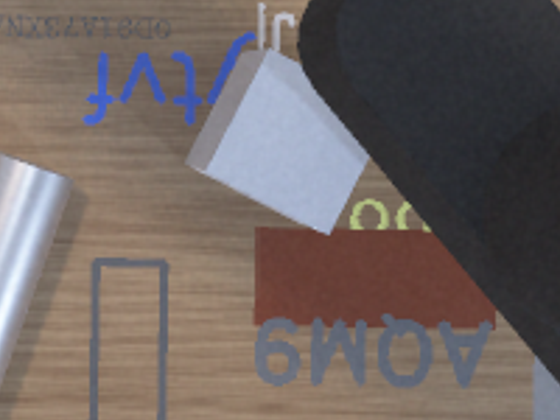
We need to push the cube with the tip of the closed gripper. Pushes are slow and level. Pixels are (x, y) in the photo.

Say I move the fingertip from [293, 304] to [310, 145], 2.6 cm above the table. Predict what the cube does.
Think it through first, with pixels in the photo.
In the photo, it goes mostly up.
The center of mass is at [283, 139].
The push's line passes right of the center of mass.
Pushing up, right of the center of mass, turns it counterclockwise.
Answer: It slides, and turns counterclockwise by about 35° (seen from above).
